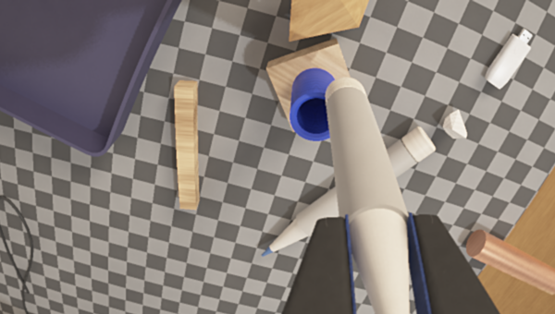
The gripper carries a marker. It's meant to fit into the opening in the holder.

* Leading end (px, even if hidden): [345, 95]
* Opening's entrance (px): [316, 117]
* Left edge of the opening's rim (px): [296, 120]
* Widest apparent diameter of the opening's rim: 40 px
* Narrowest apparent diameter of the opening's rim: 36 px
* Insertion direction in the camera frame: [0.00, -0.61, 0.80]
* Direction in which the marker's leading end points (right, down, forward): [0.00, -0.61, 0.80]
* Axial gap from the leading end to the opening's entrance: 1.3 mm
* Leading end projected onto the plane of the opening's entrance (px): [344, 94]
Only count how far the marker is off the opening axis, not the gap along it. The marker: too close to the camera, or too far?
Too close
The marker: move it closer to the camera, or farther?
Farther
